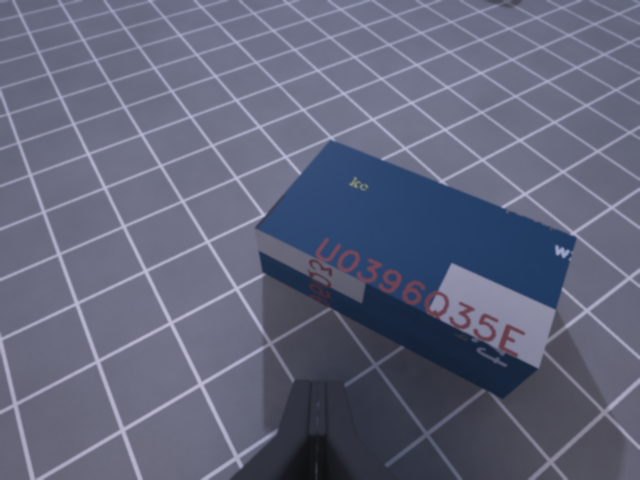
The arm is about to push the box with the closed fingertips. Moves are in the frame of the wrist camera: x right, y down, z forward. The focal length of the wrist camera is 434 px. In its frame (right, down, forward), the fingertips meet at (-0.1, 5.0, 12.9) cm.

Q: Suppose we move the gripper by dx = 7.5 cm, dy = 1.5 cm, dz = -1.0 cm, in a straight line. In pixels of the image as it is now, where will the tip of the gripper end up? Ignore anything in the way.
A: (592, 477)

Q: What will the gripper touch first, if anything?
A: Nothing
